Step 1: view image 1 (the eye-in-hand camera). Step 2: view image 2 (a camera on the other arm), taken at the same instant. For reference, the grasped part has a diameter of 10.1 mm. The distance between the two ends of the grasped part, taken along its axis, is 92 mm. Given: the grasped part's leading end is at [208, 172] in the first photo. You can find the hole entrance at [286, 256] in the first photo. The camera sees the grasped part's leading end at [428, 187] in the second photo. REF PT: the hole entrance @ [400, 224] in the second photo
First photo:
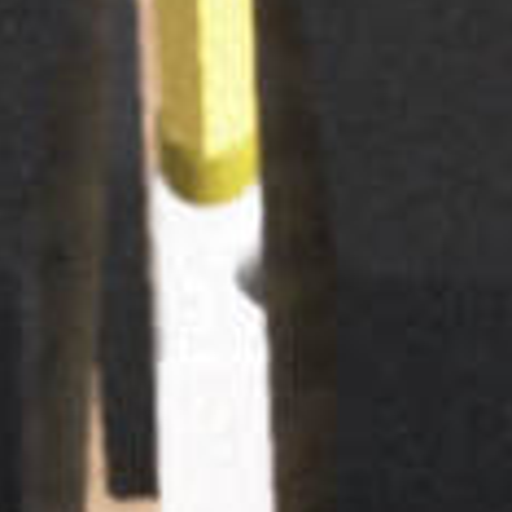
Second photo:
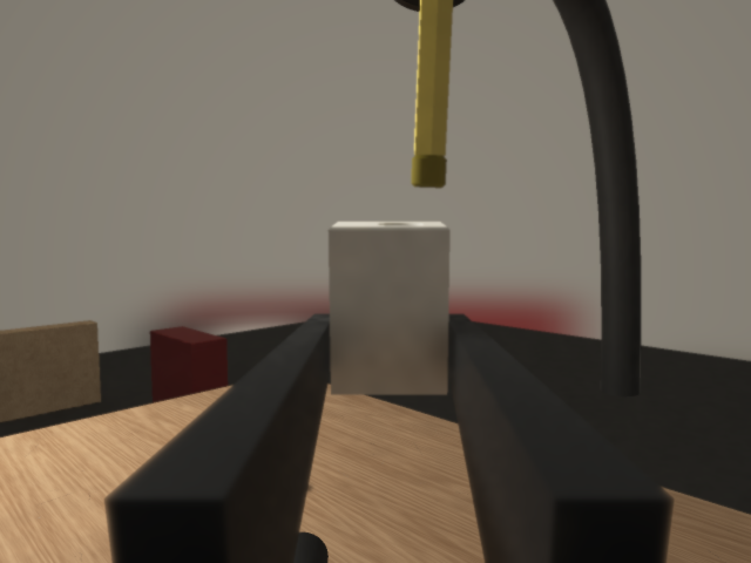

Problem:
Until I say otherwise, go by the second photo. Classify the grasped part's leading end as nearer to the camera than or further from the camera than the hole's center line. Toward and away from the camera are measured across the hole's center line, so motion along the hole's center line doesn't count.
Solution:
nearer

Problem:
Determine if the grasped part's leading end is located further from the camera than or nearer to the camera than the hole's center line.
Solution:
nearer
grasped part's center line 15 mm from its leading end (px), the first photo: [203, 75]
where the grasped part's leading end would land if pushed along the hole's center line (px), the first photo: [207, 238]
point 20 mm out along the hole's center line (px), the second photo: [400, 156]
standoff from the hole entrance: 1.09 cm

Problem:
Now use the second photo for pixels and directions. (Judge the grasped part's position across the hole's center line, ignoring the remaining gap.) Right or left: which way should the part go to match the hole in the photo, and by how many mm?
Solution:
Left, 8.1 mm

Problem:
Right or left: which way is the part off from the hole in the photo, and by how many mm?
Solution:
Right, 8.1 mm
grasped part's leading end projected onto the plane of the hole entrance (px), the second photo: [427, 224]

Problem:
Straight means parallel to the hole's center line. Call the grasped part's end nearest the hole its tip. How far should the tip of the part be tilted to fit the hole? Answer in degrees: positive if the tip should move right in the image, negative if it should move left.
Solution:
+2°

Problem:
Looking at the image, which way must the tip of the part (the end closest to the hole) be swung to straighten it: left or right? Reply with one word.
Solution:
right

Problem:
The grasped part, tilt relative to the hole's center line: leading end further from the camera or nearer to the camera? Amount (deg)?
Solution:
1° further
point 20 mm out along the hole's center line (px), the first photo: [291, 133]
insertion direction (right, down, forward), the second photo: [0.00, 0.99, 0.15]
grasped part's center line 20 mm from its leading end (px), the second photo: [431, 116]
